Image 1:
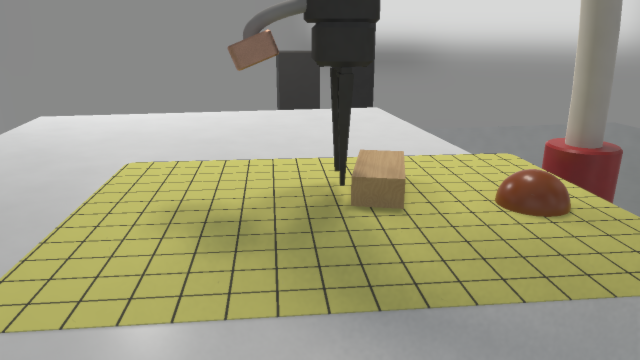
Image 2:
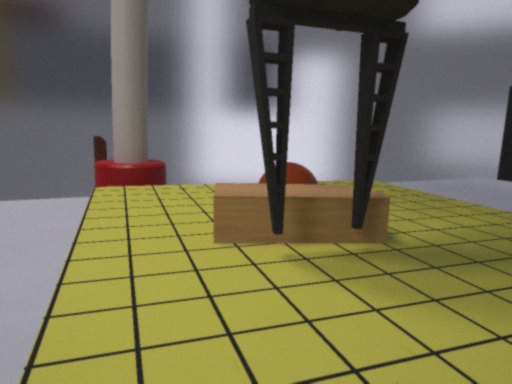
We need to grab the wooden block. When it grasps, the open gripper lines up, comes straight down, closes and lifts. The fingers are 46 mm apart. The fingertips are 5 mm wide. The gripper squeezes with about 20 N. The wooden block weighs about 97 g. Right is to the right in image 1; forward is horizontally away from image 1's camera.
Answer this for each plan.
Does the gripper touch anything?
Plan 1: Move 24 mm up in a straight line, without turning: No
